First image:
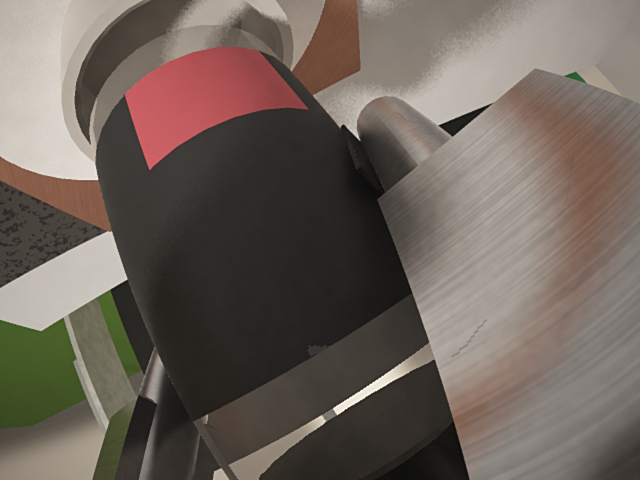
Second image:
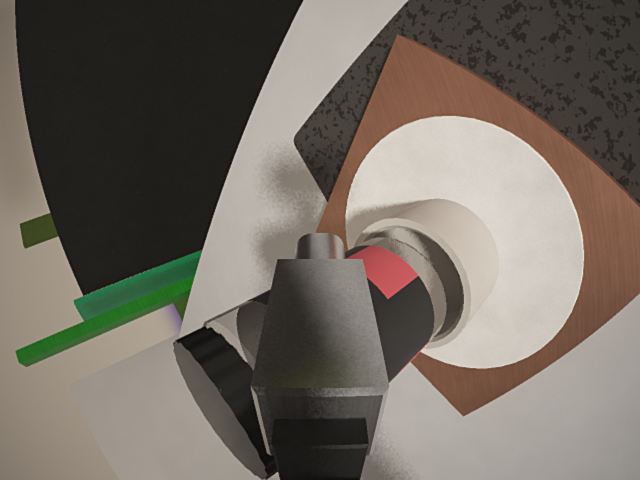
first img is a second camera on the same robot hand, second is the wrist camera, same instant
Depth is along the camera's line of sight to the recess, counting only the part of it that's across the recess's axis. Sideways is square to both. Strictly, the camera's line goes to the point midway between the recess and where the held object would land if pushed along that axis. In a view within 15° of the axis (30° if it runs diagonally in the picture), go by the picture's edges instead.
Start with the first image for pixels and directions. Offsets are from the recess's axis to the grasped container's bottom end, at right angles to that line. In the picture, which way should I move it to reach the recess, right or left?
right

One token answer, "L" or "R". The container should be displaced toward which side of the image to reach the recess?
R

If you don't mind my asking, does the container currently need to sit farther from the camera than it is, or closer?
closer

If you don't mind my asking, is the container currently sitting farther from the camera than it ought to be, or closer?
farther

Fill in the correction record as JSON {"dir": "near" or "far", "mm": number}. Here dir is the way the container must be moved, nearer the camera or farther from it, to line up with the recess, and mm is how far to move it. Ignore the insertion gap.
{"dir": "near", "mm": 1.1}
